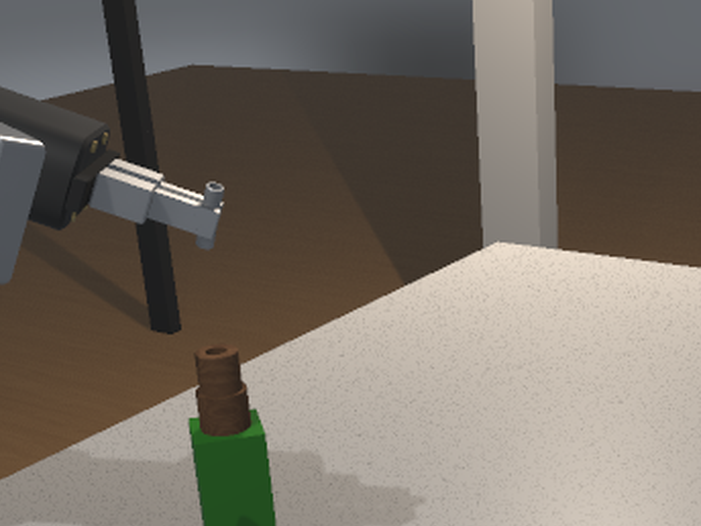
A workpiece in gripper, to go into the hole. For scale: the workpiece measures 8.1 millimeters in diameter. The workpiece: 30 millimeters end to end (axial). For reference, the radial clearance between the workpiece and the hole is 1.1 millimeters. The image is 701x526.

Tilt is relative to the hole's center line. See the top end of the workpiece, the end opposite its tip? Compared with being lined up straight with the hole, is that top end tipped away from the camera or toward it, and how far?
Toward the camera, 14 degrees.
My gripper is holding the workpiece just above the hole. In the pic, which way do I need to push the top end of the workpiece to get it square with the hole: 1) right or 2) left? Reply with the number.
2
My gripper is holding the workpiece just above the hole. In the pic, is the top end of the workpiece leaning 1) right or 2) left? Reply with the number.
1
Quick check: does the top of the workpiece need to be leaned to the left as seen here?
Yes.
